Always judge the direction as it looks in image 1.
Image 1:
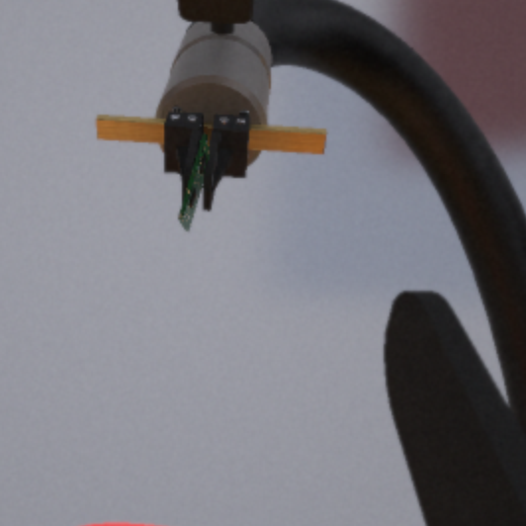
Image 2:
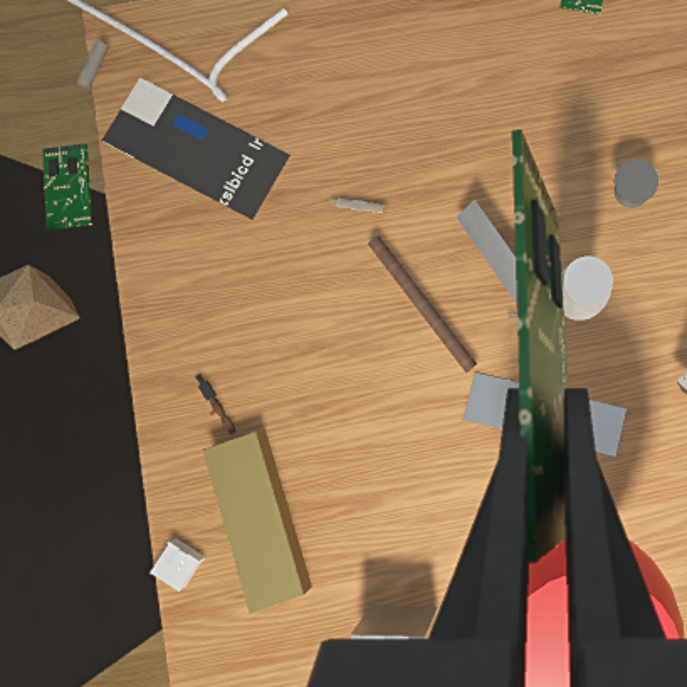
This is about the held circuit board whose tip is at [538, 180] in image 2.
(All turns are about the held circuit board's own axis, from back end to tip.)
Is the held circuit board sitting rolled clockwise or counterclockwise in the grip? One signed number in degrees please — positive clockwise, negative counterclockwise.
12
